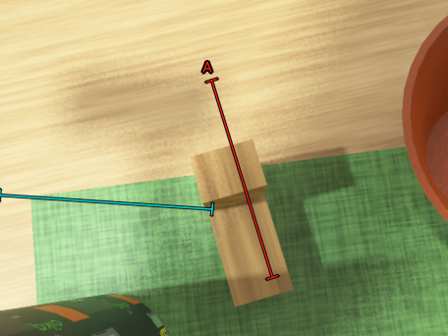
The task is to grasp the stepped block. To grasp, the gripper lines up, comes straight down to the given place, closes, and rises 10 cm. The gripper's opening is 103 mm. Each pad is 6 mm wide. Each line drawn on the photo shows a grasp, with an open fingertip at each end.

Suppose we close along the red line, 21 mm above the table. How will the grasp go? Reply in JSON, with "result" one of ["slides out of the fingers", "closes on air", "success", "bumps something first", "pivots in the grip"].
{"result": "success"}
